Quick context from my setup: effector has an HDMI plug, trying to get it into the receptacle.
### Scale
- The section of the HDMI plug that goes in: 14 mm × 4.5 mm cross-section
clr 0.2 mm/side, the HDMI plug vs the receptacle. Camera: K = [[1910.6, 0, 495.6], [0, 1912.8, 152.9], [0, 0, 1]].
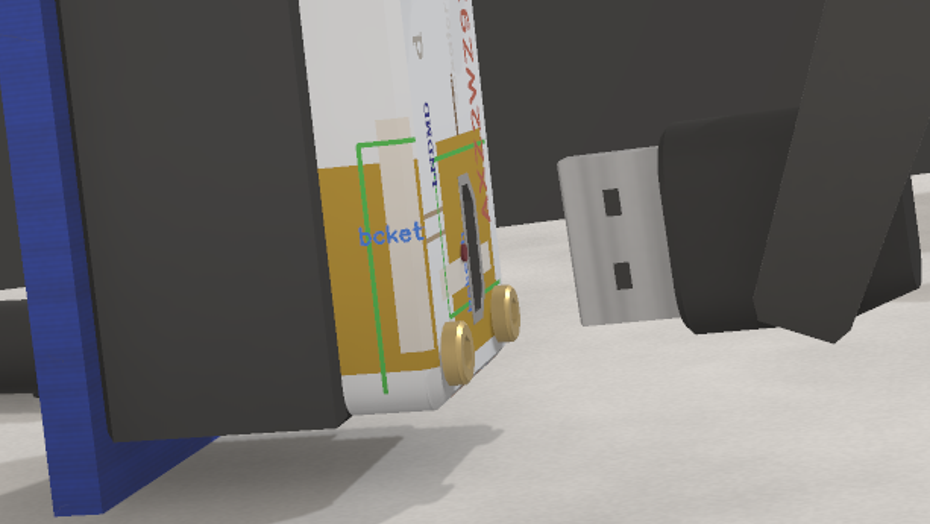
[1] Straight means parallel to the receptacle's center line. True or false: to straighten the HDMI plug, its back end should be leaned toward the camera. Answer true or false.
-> false
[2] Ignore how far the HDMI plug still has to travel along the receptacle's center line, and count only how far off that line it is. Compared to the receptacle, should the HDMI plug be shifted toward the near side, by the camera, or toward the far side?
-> Toward the far side, 54 mm.
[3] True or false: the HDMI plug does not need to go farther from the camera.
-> False
